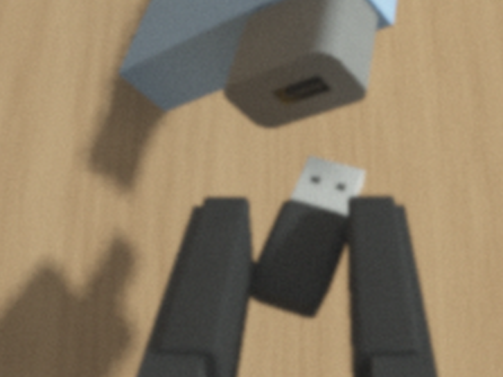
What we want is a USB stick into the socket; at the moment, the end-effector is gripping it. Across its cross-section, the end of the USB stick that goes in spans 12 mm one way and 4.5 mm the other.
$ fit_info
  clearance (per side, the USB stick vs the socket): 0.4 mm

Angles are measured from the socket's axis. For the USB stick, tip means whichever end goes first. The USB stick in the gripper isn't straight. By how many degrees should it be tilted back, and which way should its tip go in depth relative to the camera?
4°, tip toward the camera
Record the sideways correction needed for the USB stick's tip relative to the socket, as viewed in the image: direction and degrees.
Left, 10°
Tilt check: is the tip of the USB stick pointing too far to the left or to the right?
right
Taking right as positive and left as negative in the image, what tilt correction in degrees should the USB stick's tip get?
-10°
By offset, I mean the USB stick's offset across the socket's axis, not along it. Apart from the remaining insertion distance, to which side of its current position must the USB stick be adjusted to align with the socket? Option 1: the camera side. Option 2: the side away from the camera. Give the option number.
1
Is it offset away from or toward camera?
Away
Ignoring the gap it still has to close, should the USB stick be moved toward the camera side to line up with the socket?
Yes
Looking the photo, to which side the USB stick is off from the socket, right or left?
Right
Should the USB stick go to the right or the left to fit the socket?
It should go to the left.
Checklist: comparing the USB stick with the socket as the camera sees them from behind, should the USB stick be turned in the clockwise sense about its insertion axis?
No
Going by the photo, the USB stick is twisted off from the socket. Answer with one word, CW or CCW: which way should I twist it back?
CCW
